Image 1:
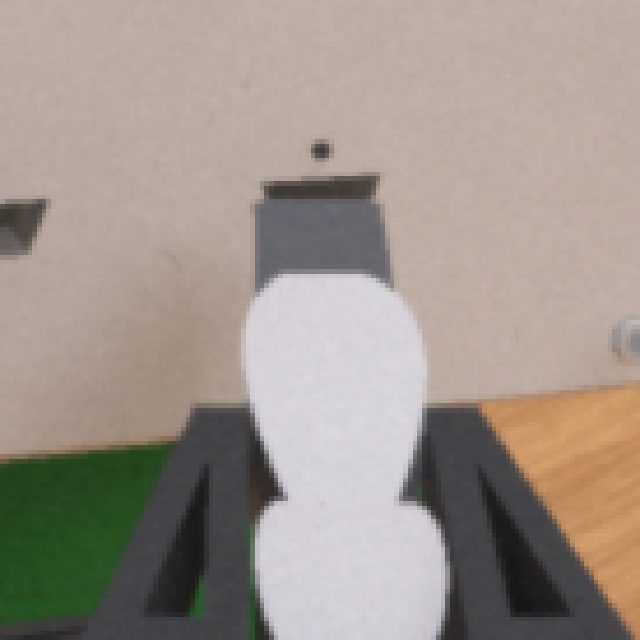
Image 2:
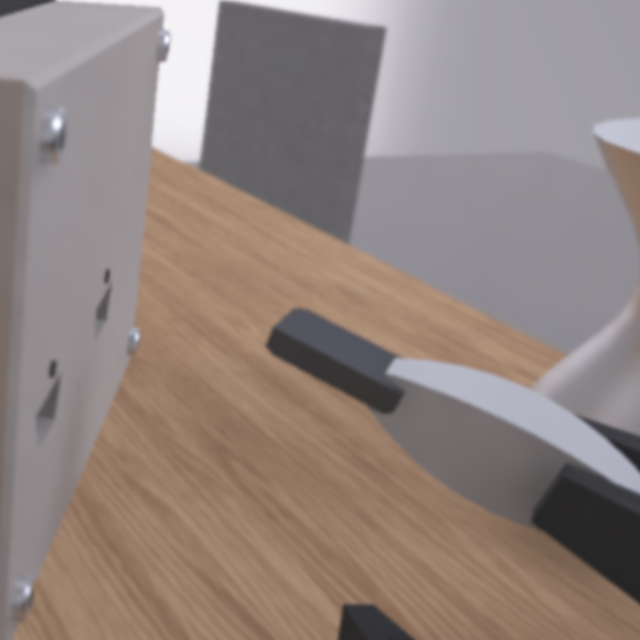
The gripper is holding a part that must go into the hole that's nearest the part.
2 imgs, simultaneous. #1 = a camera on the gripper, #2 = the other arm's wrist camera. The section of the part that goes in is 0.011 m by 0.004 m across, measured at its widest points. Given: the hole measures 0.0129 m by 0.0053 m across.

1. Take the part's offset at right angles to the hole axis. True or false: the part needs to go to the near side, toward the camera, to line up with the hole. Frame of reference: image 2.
False
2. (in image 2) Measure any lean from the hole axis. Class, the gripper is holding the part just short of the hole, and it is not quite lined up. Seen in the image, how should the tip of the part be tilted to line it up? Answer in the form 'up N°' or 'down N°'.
down 20°
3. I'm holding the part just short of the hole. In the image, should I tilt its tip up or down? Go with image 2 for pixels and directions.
Down
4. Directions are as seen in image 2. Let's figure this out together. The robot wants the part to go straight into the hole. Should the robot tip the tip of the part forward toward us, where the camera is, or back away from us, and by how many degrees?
Forward toward us, 9 degrees.
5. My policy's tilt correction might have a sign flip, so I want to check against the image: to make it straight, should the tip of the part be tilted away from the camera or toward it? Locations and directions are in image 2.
The tip should be tilted toward the camera.
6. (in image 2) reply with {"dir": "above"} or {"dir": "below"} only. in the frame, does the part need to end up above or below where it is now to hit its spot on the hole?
{"dir": "below"}
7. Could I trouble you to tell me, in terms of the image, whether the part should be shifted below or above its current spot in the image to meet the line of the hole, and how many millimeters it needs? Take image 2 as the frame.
Below, 1.1 mm
